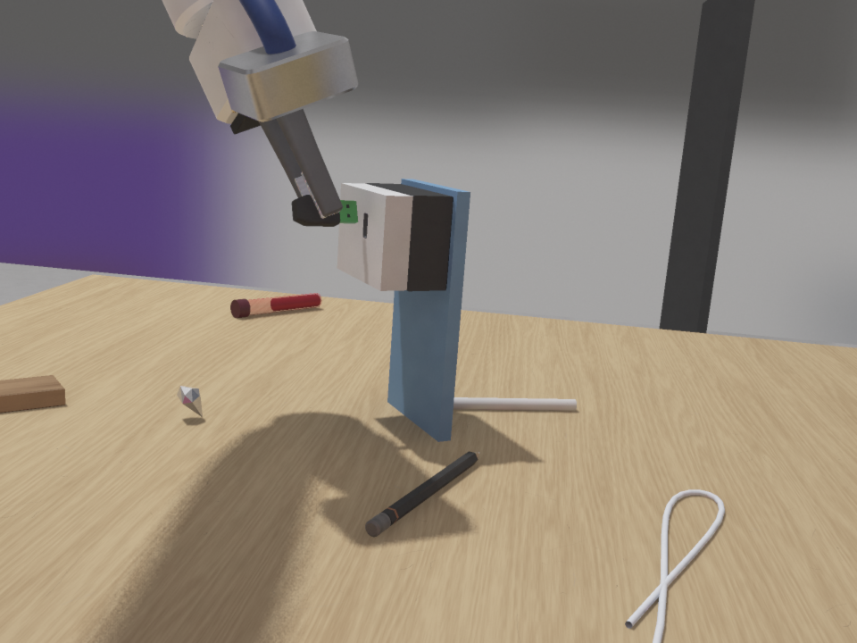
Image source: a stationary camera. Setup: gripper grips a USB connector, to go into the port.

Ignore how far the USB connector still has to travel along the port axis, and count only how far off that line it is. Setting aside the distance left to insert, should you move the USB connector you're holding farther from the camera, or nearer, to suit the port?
Nearer
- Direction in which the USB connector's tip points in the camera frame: [0.85, -0.03, 0.53]
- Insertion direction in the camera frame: [0.90, -0.04, 0.44]
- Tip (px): [355, 212]
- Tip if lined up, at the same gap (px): [358, 225]

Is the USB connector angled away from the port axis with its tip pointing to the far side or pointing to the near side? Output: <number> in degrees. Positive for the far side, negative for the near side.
5

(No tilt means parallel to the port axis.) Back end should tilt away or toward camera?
away

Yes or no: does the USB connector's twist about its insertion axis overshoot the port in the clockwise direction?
No

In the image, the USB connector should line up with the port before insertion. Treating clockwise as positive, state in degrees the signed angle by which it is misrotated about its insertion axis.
-20°
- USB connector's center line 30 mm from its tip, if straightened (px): [303, 211]

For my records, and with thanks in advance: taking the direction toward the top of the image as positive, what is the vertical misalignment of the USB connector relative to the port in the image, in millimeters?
+7.2 mm

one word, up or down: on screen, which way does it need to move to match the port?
down
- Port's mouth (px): [365, 225]

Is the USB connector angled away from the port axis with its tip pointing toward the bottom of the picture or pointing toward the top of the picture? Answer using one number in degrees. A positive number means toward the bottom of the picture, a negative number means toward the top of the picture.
1
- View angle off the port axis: 68°
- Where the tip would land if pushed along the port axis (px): [362, 212]
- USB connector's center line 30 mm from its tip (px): [305, 210]
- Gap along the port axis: 0.42 cm
